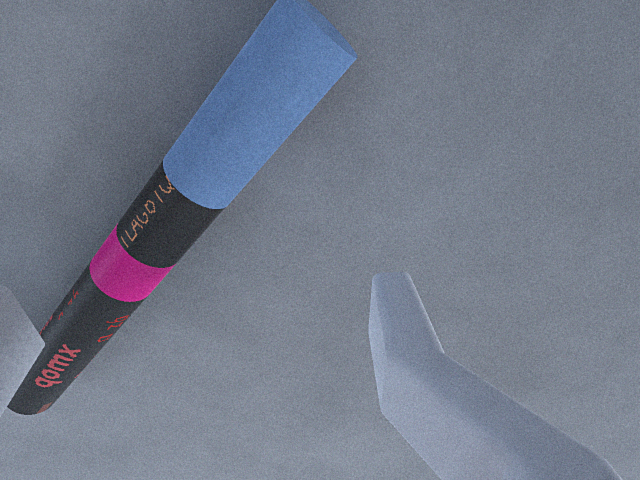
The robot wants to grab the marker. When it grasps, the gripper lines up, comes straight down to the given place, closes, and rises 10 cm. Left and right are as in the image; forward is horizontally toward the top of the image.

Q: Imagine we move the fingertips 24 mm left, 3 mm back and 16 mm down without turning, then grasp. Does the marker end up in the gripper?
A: No

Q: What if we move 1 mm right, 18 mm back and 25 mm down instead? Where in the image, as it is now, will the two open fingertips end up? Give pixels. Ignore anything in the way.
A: (107, 294) and (356, 286)

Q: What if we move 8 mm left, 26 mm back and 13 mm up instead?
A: (10, 452) and (331, 440)
